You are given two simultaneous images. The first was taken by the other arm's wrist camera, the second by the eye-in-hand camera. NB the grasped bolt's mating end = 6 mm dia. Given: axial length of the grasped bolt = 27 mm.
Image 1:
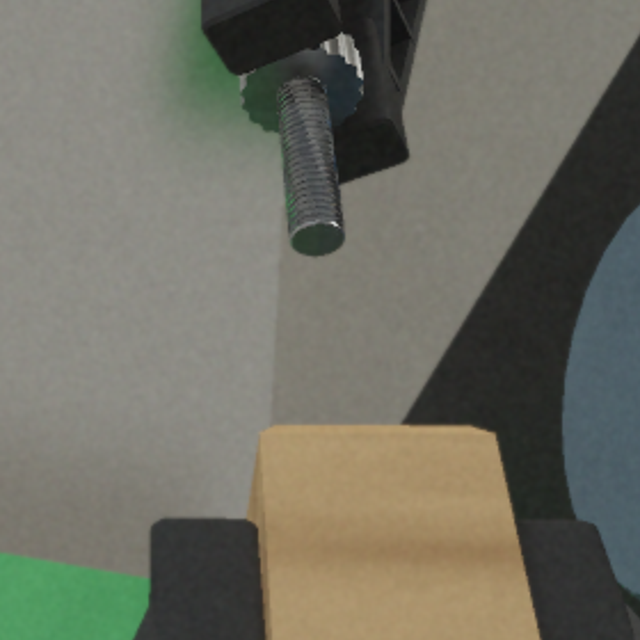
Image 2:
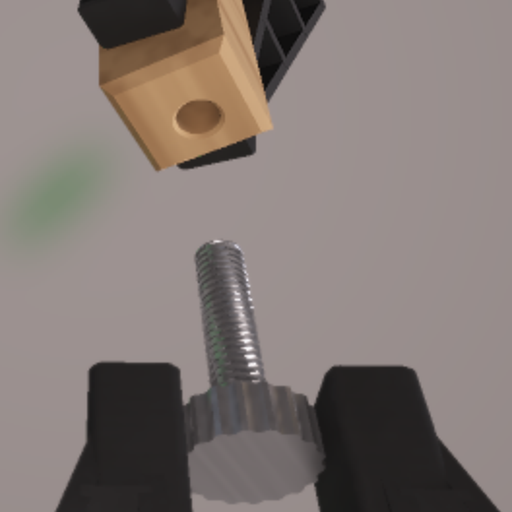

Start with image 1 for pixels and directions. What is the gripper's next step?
It's lined up and straight, so push it straight in.

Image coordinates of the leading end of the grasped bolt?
[317, 240]

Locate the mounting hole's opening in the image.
[341, 463]

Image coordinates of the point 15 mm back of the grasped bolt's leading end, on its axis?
[306, 136]

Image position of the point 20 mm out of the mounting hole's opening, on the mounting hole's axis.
[320, 281]

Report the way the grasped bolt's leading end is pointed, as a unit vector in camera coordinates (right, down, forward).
[-0.01, 0.79, -0.61]

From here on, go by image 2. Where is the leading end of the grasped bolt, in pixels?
[218, 255]

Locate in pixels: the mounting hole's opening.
[198, 119]

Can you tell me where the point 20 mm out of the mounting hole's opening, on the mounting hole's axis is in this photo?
[213, 223]

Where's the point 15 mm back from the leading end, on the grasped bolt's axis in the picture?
[234, 363]

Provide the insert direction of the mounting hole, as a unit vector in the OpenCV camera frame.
[0.00, -0.65, 0.76]

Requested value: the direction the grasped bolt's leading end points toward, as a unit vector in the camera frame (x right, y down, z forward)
[0.00, -0.64, 0.77]

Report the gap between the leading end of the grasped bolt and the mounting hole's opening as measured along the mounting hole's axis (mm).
25

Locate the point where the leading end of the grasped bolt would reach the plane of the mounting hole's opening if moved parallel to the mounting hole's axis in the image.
[198, 119]

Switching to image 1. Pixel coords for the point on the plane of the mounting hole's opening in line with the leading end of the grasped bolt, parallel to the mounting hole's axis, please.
[342, 463]

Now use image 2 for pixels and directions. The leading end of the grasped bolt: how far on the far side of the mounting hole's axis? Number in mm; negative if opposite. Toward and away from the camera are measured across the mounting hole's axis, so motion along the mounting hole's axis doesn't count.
0
